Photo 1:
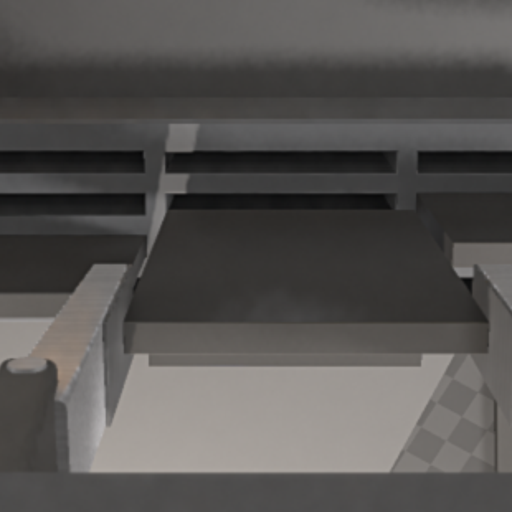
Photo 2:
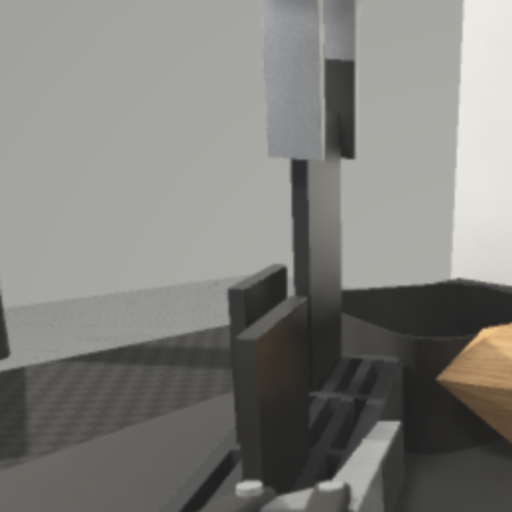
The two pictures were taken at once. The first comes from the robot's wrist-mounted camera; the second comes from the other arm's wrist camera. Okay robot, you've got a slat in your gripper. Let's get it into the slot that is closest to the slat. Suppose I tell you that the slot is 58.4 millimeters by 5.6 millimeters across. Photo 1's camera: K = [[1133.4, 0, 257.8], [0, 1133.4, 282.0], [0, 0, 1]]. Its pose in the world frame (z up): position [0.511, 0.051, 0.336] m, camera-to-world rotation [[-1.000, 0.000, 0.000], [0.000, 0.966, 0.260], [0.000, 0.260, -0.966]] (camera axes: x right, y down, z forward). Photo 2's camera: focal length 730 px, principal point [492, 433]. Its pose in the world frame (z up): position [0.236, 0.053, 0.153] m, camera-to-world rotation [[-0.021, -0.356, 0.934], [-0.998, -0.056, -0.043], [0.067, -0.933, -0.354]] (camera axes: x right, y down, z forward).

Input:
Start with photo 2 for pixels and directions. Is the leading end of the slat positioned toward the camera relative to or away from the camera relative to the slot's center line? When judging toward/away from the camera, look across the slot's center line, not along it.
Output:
toward
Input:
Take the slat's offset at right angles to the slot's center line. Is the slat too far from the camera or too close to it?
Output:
Too close to the camera, by 1.9 mm.
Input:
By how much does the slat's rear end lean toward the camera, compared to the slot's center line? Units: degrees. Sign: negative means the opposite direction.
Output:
0
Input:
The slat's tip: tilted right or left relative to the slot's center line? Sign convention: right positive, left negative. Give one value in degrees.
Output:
0
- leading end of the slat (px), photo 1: [290, 220]
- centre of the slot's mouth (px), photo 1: [280, 204]
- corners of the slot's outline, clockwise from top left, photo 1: [165, 193], [396, 193], [395, 215], [165, 215]
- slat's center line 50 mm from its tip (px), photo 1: [297, 273]
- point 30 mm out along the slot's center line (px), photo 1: [283, 230]
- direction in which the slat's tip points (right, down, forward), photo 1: [0.00, -0.26, 0.97]
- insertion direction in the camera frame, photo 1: [0.00, -0.26, 0.97]
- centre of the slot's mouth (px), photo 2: [322, 419]
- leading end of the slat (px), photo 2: [321, 369]
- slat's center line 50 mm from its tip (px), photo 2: [319, 233]
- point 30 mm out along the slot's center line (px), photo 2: [321, 344]
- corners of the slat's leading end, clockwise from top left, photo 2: [329, 349], [341, 350], [312, 393], [296, 392]
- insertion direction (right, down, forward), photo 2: [-0.07, 0.93, 0.35]
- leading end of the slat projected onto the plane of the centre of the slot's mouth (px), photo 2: [322, 421]
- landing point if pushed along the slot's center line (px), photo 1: [288, 203]
